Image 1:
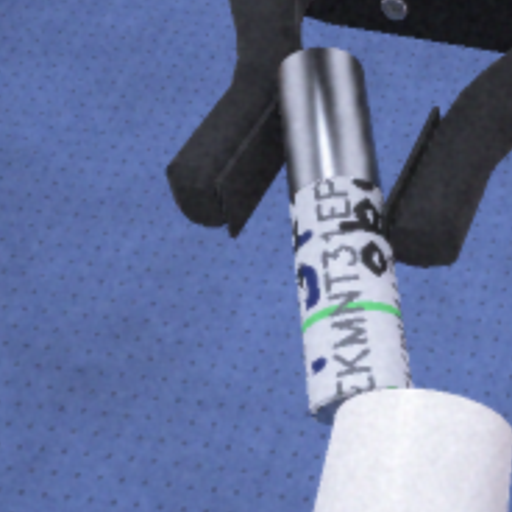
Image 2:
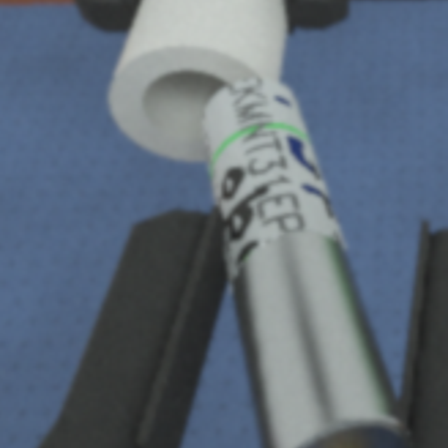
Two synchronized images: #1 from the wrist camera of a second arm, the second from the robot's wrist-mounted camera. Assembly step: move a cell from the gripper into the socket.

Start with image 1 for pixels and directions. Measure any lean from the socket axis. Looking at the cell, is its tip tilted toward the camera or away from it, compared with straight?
away
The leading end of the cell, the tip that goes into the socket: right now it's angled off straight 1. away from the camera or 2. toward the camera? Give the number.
1
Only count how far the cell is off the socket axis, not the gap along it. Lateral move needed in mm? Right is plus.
6.5 mm
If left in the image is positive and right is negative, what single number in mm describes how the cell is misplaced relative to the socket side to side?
+6.5 mm
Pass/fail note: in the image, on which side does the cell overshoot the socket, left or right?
Left
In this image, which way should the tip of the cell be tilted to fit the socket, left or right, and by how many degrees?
Left, 18 degrees
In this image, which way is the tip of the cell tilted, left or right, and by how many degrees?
Right, 18 degrees
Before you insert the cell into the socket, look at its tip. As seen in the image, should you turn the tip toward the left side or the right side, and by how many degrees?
The left side, 18 degrees
